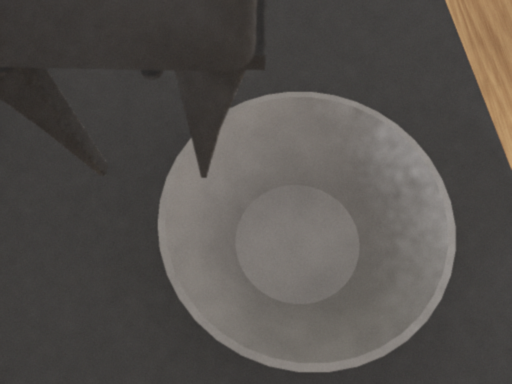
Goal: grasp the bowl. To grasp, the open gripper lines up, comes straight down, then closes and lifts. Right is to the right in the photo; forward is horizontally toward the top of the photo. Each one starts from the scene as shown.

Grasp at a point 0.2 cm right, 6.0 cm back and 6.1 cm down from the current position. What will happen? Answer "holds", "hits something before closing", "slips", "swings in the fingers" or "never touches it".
hits something before closing

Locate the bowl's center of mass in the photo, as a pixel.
(300, 231)

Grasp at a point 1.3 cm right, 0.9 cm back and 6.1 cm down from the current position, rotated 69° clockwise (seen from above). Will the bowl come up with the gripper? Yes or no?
No
